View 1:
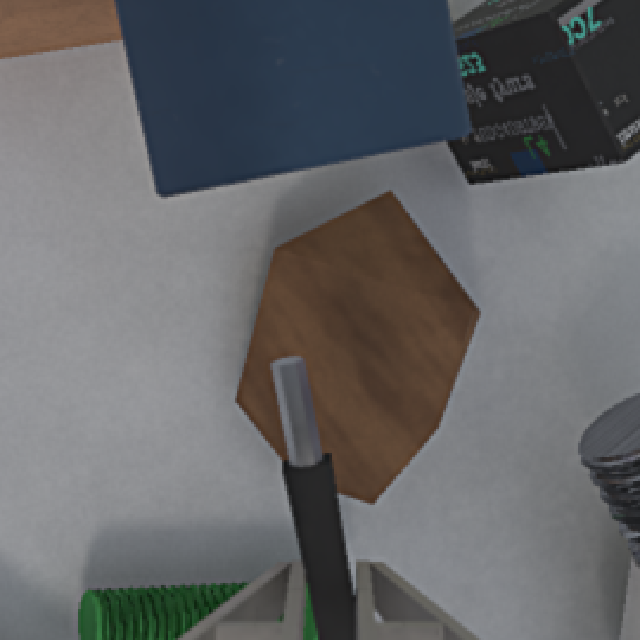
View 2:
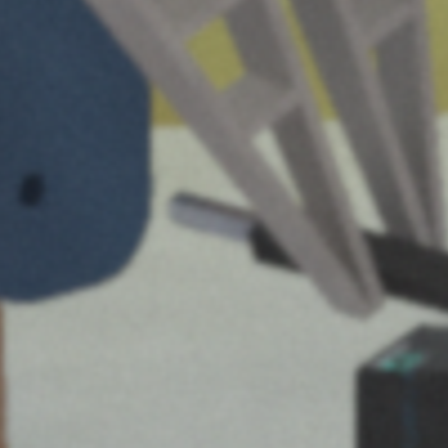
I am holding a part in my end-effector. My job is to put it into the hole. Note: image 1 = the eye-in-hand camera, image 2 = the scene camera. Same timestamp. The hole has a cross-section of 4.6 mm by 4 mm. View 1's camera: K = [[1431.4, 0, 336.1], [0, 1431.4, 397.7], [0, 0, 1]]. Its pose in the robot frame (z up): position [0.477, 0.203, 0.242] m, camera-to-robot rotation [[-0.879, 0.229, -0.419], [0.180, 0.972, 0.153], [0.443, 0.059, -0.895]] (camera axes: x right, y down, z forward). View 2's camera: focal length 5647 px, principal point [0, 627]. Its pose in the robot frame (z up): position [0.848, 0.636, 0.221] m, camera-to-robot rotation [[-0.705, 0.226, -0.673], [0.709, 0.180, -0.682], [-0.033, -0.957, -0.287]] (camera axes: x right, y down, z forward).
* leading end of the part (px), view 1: [287, 360]
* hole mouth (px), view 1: [243, 182]
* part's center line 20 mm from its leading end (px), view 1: [317, 518]
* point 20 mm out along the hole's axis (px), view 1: [278, 350]
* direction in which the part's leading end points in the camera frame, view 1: [-0.17, -0.95, -0.25]
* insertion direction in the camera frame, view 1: [-0.20, -0.97, -0.16]
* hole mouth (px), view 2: [32, 192]
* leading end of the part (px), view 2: [177, 207]
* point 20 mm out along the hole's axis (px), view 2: [165, 215]
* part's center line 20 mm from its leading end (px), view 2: [319, 246]
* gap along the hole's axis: 21.4 mm
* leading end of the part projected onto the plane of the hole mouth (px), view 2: [35, 183]
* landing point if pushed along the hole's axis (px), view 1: [249, 180]
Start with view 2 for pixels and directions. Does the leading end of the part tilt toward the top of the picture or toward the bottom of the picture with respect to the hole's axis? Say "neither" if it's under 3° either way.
up
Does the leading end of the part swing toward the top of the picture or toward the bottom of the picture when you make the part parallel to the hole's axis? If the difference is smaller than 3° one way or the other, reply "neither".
down
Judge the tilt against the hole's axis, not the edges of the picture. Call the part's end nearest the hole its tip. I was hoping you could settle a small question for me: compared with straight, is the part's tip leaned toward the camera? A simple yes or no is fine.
Yes
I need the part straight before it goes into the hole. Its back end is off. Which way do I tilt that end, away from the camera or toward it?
Toward the camera.
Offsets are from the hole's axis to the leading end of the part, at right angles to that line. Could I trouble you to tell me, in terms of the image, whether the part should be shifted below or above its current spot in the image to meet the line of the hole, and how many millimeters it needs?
Below, 1.1 mm
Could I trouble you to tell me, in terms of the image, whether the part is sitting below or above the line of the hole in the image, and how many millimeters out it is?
Above, 1.1 mm
